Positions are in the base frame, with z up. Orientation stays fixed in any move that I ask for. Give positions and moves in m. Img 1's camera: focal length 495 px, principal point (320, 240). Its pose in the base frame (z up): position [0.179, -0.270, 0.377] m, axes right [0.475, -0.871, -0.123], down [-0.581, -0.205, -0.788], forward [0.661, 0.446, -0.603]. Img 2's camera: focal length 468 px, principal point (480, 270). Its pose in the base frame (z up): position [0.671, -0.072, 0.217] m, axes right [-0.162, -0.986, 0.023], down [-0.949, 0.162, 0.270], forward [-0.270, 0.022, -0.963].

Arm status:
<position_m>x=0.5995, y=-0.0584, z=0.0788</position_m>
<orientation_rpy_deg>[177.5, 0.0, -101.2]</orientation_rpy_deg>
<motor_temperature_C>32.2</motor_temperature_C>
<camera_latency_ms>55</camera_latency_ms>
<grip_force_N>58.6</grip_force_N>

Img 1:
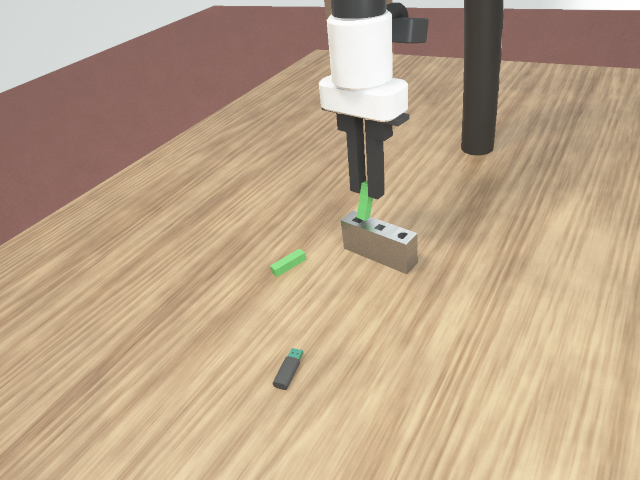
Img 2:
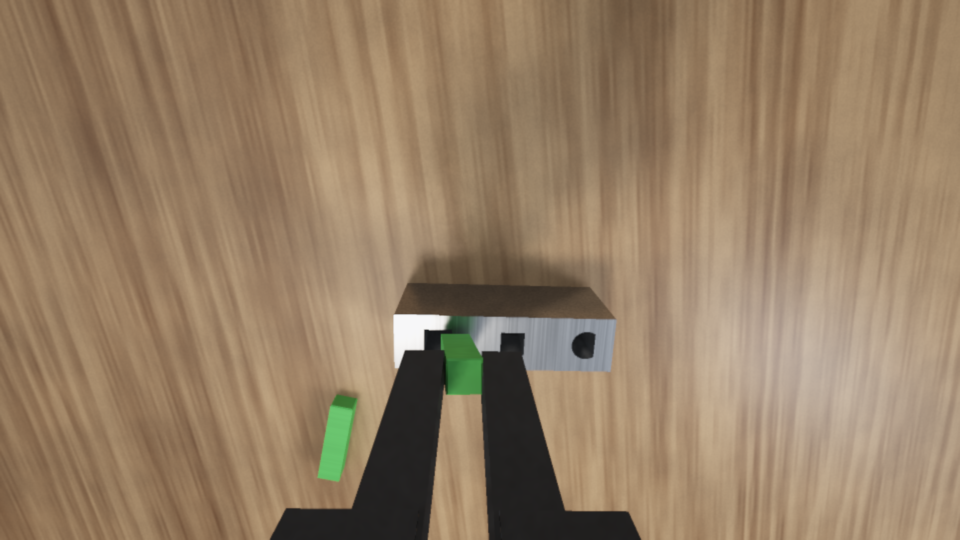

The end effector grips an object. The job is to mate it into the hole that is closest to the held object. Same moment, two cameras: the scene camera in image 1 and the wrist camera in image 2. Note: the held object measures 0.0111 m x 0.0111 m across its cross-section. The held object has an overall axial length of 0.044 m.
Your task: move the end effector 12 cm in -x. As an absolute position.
x=0.4795, y=-0.0584, z=0.0788
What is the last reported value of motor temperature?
32.2 C
